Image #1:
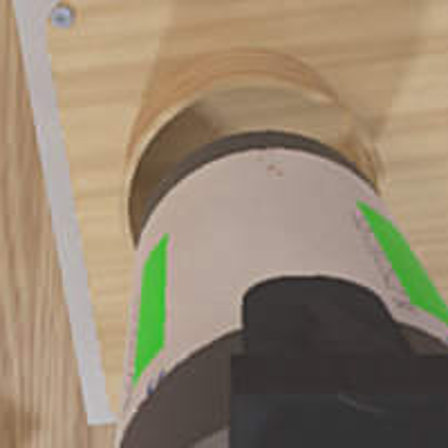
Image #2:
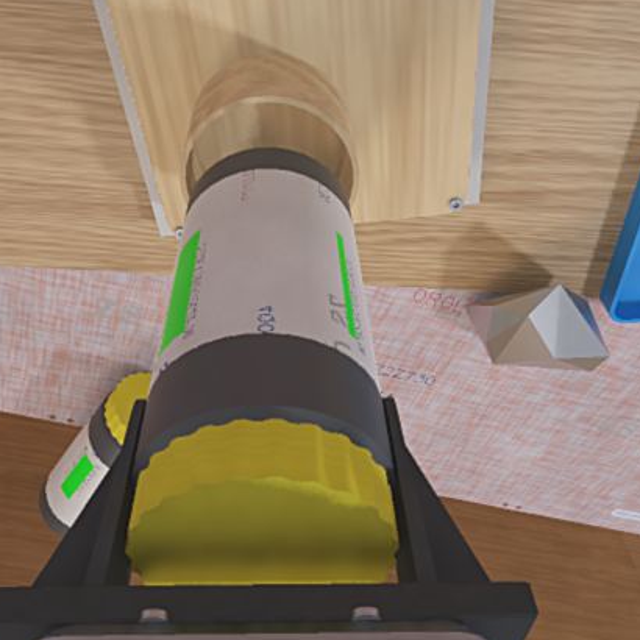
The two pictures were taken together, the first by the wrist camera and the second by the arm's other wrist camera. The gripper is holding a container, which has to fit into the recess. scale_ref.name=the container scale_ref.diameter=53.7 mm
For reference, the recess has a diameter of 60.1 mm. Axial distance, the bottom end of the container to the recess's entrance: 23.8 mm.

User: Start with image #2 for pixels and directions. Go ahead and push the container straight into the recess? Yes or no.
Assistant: Yes. It's lined up and straight, so push it straight in.
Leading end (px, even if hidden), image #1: (262, 248)
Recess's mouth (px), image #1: (253, 210)
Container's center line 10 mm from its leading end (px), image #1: (266, 267)
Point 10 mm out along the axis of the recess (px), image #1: (257, 225)
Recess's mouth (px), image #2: (269, 182)
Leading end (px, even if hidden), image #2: (269, 218)
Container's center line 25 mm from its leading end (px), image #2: (268, 264)
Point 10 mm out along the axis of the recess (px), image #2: (269, 196)
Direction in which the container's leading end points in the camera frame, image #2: [-0.01, -0.62, 0.78]
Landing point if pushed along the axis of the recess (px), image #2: (269, 182)
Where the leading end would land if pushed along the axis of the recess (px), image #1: (253, 210)
